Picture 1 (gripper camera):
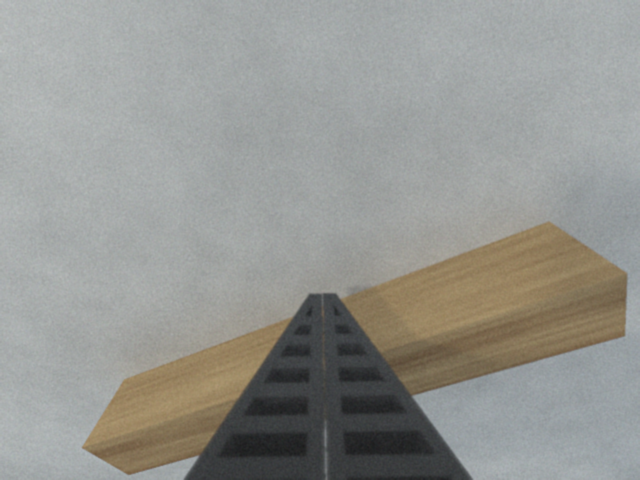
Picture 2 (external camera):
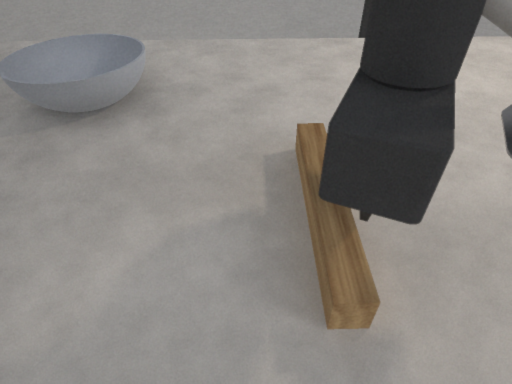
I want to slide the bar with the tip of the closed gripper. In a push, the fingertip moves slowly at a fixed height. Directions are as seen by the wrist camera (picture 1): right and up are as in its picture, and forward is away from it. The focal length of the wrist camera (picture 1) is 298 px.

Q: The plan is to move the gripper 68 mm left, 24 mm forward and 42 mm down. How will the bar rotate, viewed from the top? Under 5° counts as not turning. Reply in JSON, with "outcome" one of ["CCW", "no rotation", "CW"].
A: {"outcome": "no rotation"}
